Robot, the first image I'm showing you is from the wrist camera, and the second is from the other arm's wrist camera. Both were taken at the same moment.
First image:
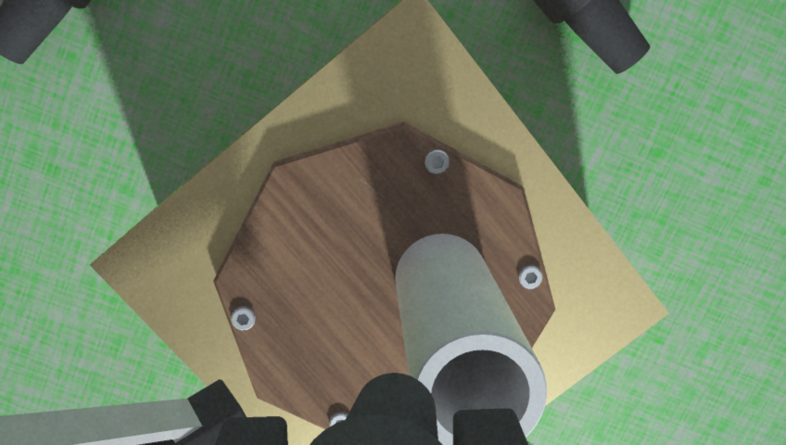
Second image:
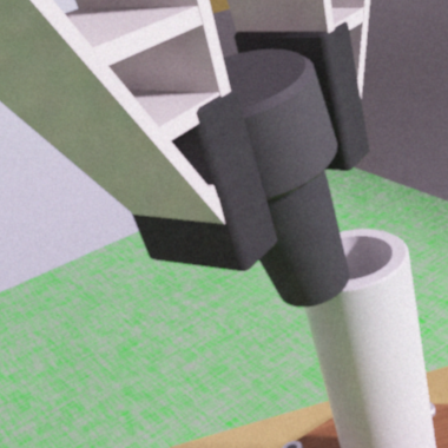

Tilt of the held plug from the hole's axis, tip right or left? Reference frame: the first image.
right

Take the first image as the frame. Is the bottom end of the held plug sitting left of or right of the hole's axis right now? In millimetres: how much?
left, 15.2 mm

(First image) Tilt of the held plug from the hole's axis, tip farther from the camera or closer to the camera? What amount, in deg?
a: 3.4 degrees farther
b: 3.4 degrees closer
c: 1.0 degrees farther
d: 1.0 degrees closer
a

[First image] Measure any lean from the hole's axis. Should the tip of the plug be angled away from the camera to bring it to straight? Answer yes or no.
no
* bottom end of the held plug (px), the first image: (395, 410)
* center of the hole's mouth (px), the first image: (480, 396)
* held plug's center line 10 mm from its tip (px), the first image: (390, 437)
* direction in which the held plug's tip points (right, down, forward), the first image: [0.09, -0.21, 0.97]
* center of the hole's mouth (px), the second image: (351, 257)
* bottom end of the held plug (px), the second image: (314, 282)
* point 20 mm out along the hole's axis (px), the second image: (334, 170)
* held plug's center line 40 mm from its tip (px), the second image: (237, 86)
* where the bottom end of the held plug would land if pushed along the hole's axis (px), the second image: (318, 298)
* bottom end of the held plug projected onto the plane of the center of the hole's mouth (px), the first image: (394, 400)
